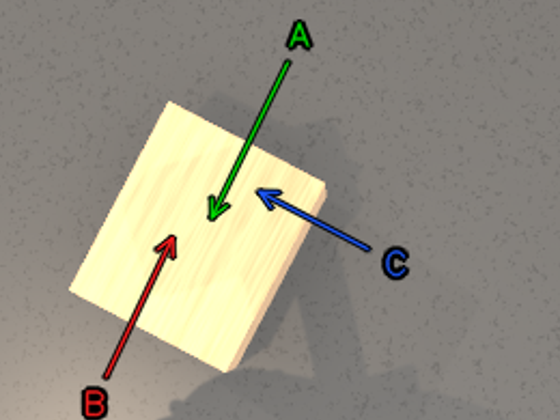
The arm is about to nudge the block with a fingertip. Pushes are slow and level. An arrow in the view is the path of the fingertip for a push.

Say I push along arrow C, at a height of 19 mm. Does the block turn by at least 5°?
Yes
